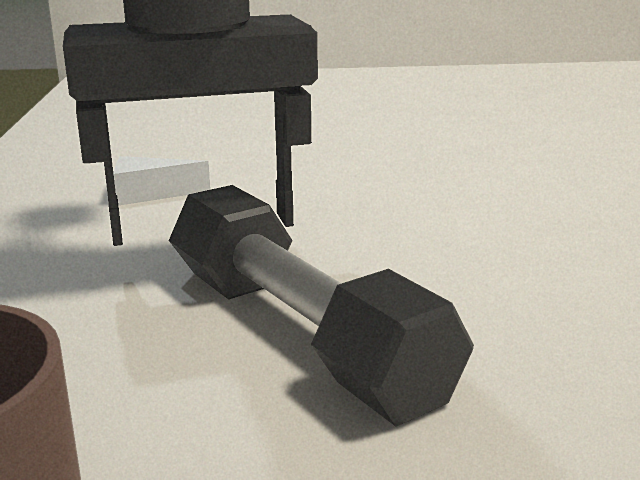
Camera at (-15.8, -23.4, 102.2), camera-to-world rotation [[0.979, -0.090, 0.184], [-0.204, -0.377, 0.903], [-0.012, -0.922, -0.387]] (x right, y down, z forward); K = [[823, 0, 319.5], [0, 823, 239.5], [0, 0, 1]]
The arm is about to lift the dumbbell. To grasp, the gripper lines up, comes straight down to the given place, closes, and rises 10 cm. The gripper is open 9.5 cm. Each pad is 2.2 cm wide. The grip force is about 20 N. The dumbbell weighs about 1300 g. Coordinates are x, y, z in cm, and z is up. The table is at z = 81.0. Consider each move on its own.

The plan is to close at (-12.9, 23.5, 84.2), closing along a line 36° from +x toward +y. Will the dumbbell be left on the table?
Yes.

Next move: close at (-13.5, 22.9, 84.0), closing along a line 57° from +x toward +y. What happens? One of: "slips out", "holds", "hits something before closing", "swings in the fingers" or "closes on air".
slips out
